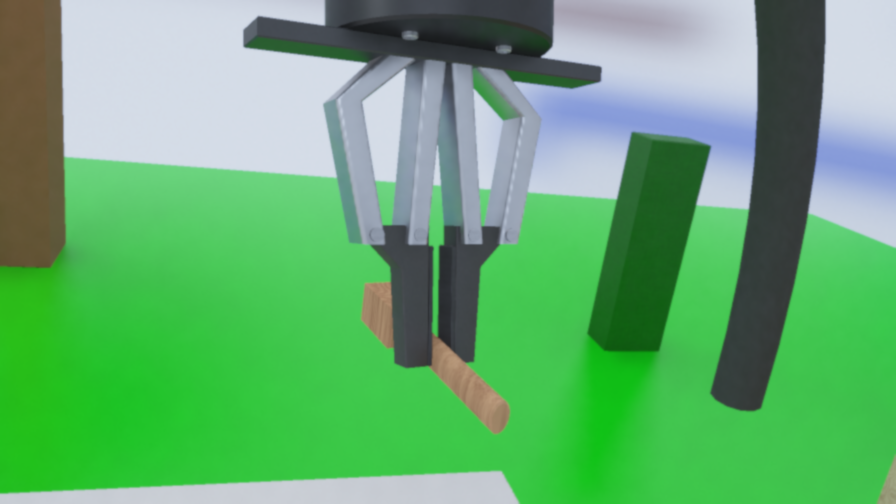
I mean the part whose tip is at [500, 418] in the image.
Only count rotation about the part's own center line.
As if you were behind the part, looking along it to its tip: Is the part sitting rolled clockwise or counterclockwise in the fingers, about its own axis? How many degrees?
Clockwise, 1°
